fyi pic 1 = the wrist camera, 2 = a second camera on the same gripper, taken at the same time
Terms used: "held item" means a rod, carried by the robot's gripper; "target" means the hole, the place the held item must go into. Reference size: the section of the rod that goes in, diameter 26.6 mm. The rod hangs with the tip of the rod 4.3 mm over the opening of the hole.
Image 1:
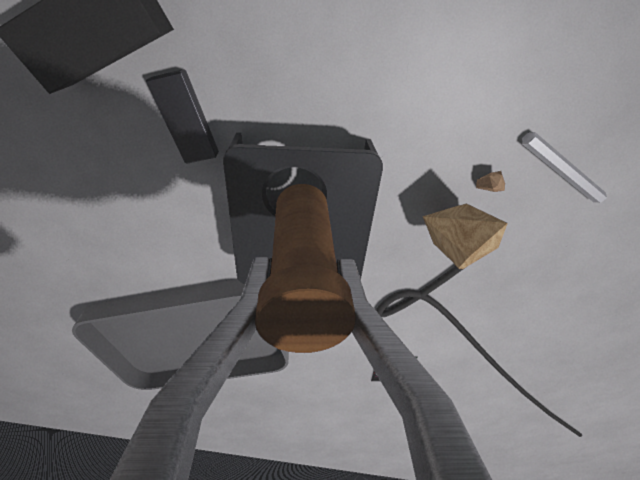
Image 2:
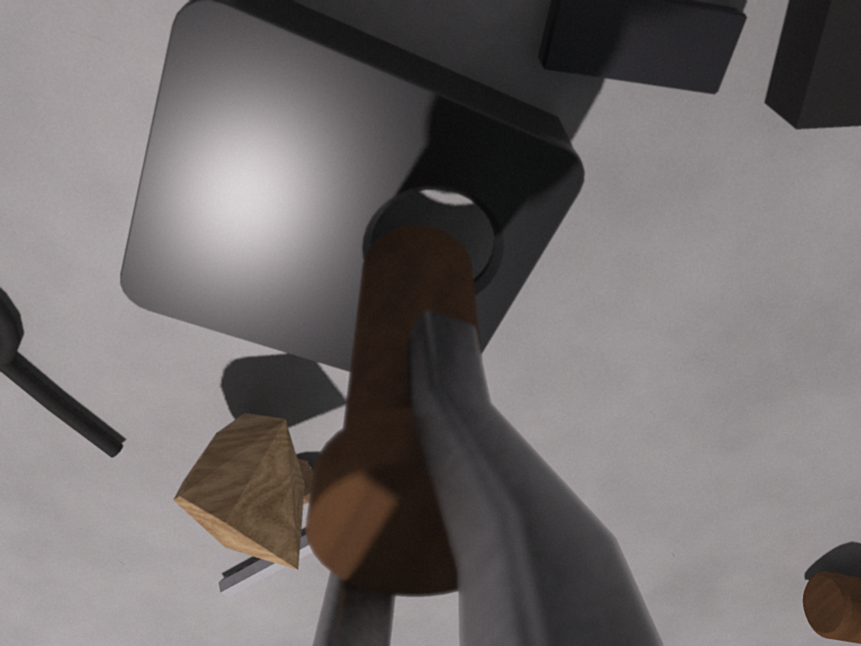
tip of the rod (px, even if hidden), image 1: x=301, y=204
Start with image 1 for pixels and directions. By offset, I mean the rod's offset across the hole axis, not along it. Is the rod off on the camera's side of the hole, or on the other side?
the other side
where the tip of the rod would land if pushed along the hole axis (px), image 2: x=417, y=260
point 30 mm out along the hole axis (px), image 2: x=437, y=322
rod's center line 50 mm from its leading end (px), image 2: x=416, y=414
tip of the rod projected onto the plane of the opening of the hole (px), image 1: x=301, y=200
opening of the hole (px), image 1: x=294, y=195
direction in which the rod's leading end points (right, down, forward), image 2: [-0.01, -0.61, 0.80]
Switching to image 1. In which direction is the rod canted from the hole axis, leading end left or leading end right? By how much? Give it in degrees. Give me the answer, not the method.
left, 1°
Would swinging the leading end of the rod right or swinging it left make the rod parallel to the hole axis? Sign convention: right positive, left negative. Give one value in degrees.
+1
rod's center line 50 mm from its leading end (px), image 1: x=304, y=269
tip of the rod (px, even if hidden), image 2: x=417, y=269
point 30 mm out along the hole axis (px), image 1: x=293, y=228
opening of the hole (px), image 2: x=433, y=250
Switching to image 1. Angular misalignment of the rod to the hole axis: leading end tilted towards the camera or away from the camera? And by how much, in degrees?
0°
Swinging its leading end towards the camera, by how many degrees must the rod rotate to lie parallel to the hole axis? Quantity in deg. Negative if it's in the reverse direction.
0
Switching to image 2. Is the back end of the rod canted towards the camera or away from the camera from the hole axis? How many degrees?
away, 1°
